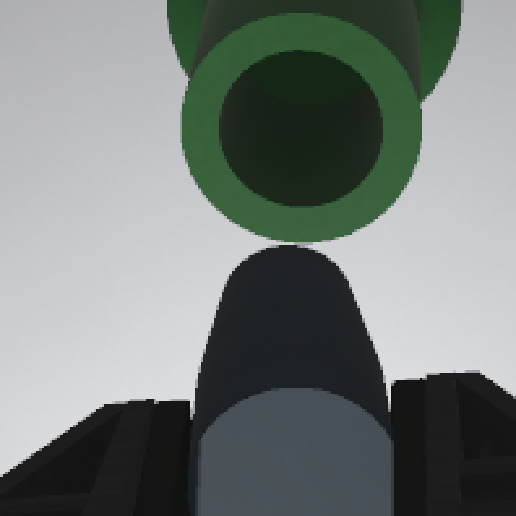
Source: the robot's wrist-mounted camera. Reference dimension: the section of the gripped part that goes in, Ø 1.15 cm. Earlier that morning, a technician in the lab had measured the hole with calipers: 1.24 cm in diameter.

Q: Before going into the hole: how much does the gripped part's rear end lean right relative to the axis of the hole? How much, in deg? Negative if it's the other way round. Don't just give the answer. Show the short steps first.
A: Tip at (287, 306)
20 mm back along its center line: (293, 463)
If it were straight, that would be at (272, 454)
The difference has a component of 22.2 px right
At about 17.52 px/mm, that's 22.2 / 17.52 = 1.3 mm
Its rear end leans asin(1.3 / 20) = 4° that way, so its tip points left
Answer: 4
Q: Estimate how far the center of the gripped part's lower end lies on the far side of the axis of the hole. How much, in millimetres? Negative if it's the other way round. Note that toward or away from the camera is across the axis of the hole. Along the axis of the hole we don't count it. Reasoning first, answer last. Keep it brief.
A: Tip at (287, 306), hole at (301, 129)
Gap along the axis ≈ 23.7 mm
Pushed straight in, it lands at (300, 173)
Its miss has a component of 44.5 px away from the camera
Scale that way ≈ 12.68 px/mm
Offset = 44.5 / 12.68 = 3.5 mm
Answer: 3.5
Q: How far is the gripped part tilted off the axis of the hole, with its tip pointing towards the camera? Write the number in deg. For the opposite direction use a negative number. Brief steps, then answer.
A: If it were straight, the gripped part would be seen about 24° from end-on
It's seen about 26° from end-on
Its rear end leans 26 - 24 = 2° away from the camera, so its tip points towards the camera
Answer: 2
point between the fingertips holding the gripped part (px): (297, 444)
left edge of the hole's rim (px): (218, 120)
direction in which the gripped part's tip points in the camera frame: [-0.02, -0.21, 0.98]
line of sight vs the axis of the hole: 20°
